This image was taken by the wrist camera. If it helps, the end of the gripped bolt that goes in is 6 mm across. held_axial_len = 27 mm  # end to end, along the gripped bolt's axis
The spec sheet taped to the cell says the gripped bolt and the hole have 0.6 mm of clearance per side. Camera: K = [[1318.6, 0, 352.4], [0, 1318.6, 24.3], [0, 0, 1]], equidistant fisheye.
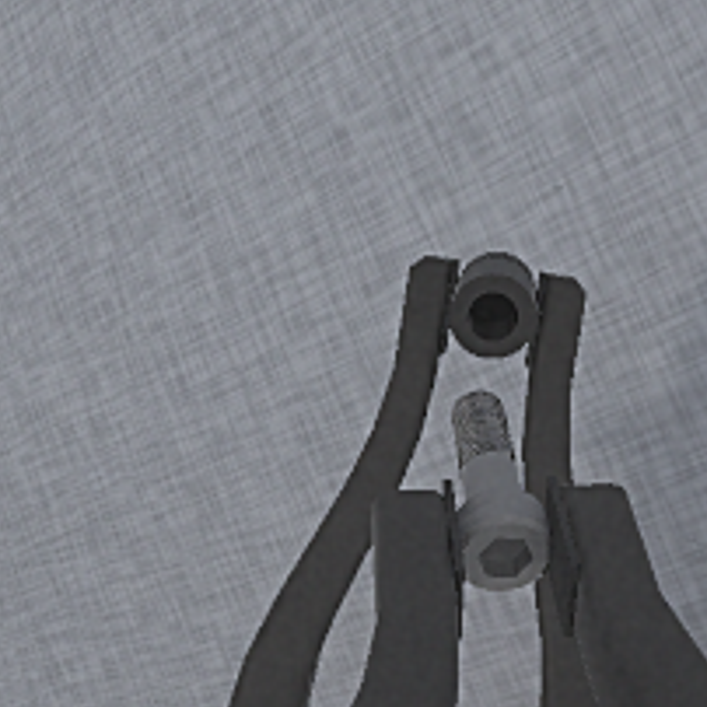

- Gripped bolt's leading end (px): (477, 411)
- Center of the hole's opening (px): (492, 316)
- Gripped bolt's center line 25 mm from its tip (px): (503, 546)
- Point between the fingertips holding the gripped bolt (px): (497, 512)
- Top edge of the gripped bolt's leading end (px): (478, 389)
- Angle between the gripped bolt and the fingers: 0°
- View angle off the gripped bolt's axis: 32°
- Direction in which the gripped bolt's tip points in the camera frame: [-0.02, -0.25, 0.97]
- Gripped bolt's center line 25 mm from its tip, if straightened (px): (467, 480)
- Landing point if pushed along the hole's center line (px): (488, 330)
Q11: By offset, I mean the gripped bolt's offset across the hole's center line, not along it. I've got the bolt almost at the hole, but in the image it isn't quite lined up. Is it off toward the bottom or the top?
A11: bottom
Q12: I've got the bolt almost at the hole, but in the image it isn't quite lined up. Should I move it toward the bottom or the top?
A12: top
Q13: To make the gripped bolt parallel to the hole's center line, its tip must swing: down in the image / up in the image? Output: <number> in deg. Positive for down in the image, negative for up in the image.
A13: 16
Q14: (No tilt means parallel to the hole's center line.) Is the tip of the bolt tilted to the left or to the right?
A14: The tip is tilted to the left.
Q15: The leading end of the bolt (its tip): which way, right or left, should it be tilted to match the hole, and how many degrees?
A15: Right, 8°
